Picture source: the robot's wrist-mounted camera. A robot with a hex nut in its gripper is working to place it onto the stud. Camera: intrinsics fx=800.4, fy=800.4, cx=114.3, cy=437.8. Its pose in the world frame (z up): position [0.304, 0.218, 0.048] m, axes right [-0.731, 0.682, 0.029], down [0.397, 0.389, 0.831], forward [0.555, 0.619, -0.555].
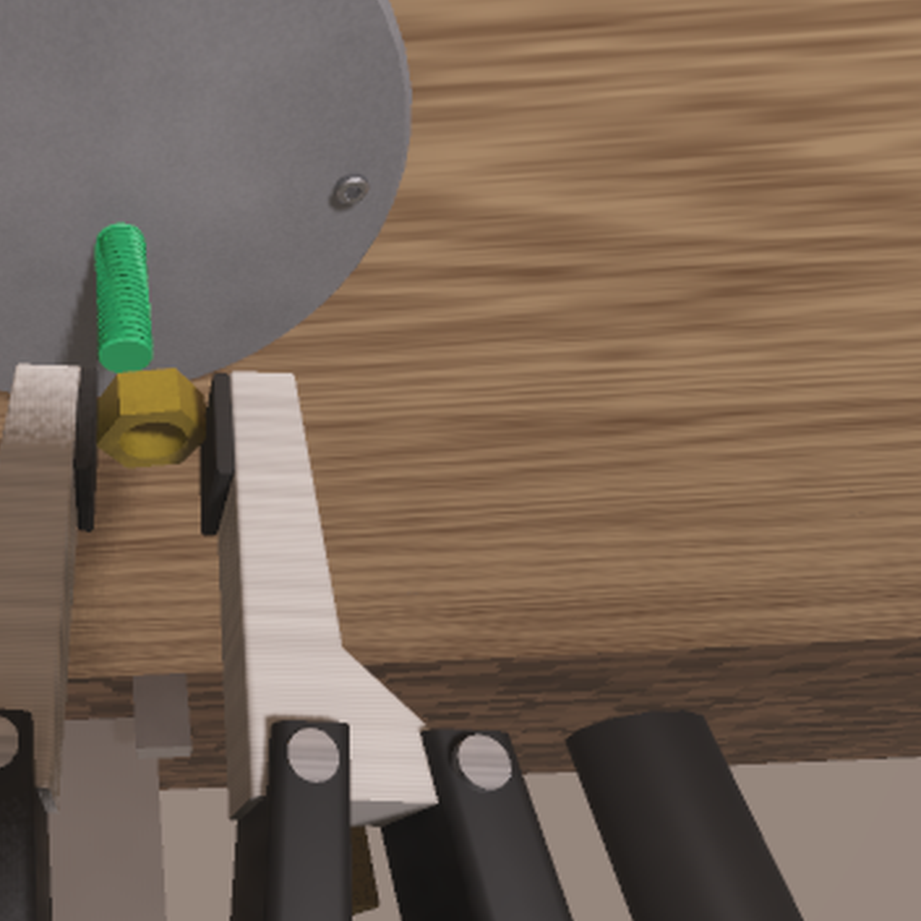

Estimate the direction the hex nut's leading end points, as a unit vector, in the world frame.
[0.01, -0.03, -1.00]
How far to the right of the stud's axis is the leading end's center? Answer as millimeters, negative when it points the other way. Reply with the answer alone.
2.8
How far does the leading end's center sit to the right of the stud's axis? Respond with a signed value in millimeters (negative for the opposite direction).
2.8
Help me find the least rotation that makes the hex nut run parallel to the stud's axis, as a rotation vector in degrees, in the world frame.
[2, 0, 0]
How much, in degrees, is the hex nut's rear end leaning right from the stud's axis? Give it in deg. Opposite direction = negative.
1
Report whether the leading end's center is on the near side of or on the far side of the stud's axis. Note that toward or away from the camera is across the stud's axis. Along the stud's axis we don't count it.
Near side
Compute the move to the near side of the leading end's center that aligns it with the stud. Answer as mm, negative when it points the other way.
-1.4
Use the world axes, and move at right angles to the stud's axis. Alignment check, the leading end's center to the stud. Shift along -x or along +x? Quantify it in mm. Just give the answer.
3.1 mm +x
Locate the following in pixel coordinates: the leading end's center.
(148, 398)
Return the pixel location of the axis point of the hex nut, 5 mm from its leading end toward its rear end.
(151, 429)
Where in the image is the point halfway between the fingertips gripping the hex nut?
(151, 409)
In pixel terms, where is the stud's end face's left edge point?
(98, 359)
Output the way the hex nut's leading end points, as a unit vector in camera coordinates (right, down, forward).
[-0.06, -0.84, 0.54]
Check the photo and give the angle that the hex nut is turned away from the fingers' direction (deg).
5
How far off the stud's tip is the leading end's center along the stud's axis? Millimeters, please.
8.4 mm
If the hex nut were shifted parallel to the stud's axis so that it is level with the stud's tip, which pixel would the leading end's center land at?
(145, 349)
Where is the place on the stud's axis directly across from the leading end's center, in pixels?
(128, 405)
